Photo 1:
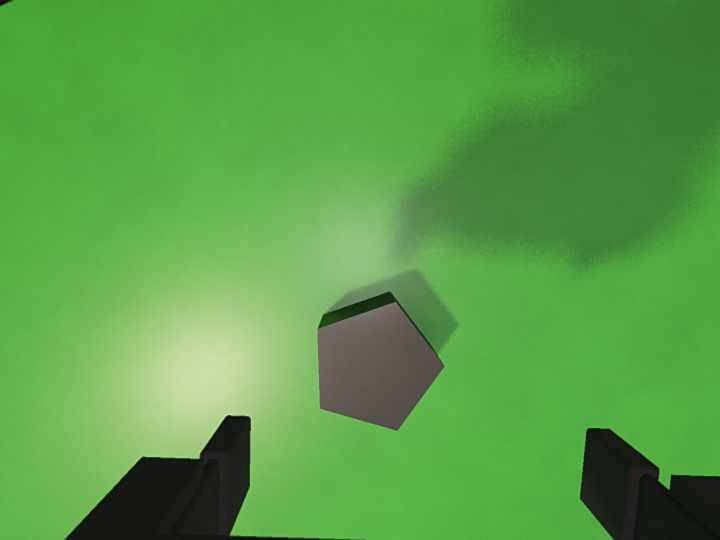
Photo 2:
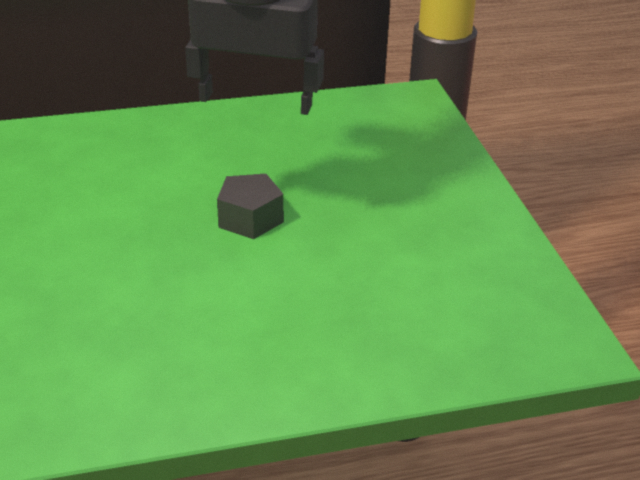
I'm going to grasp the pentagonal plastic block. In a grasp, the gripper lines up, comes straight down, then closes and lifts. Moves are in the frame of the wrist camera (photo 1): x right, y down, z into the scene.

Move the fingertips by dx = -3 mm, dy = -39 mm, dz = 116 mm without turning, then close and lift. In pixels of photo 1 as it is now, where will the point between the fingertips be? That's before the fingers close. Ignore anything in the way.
[382, 294]

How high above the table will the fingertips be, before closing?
16 mm

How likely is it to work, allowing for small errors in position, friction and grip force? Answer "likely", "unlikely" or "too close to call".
unlikely

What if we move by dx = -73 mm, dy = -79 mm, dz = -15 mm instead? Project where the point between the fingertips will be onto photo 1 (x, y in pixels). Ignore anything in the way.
[132, 166]

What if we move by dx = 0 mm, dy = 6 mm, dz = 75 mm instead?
[395, 399]
